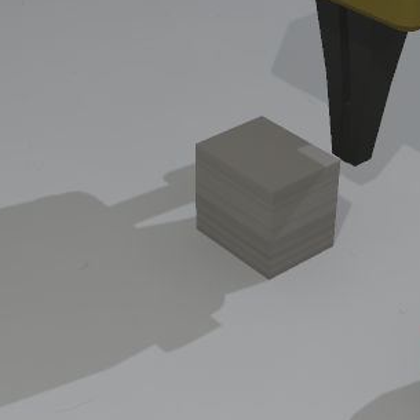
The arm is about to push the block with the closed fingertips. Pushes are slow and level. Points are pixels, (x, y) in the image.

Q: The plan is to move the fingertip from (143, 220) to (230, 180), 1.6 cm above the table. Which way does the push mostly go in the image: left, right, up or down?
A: right

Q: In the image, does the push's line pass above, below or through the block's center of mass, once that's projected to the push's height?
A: Above it

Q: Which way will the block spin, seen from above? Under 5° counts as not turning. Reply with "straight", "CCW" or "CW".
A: CW
